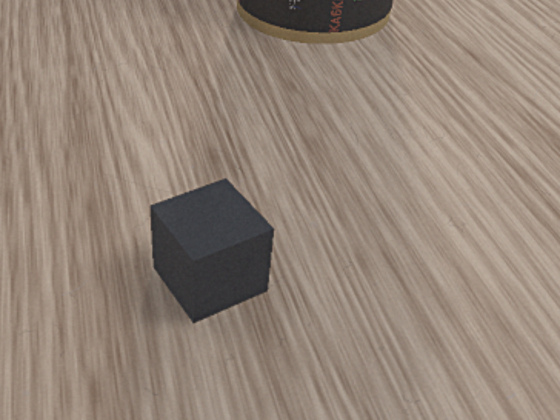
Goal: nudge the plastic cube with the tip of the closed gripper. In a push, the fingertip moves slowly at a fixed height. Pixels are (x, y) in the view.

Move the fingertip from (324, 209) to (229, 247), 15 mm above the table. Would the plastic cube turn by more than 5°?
Yes.
